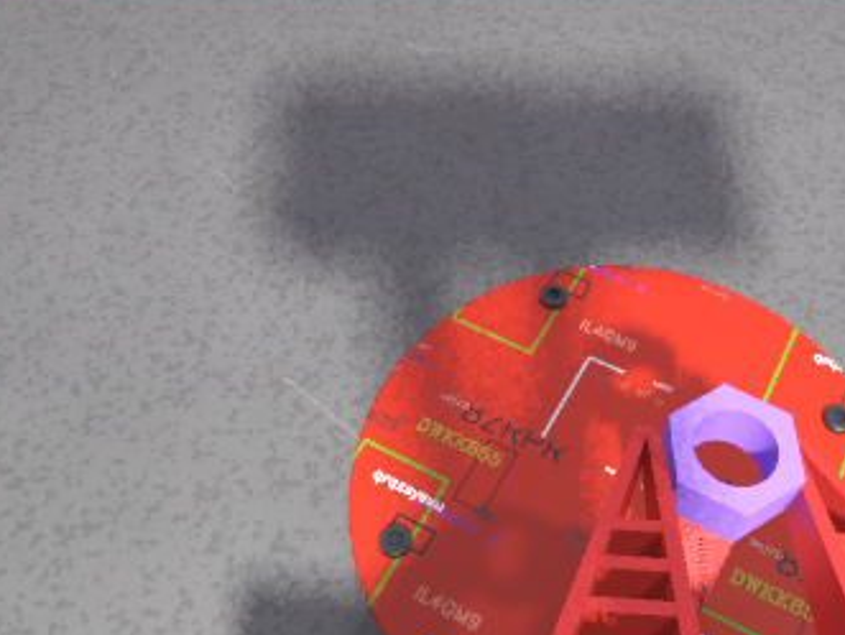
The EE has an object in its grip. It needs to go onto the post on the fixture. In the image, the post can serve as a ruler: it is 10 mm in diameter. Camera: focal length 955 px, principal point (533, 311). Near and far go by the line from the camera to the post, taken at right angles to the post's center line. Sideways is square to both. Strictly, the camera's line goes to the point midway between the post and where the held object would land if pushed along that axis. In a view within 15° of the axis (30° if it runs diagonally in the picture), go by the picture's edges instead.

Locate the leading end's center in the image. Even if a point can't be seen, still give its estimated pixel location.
(721, 476)
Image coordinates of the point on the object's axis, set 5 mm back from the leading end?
(729, 459)
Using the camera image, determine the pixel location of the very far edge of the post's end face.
(722, 475)
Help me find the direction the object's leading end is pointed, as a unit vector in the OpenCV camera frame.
[-0.06, 0.58, 0.82]
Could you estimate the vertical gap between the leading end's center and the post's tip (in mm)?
8
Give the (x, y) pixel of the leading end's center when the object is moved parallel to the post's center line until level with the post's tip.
(711, 502)
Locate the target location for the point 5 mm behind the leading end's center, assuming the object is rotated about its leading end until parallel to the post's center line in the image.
(728, 459)
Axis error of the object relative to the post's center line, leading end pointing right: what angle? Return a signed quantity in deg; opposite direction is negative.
-3
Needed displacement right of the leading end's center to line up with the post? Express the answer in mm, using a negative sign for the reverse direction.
0
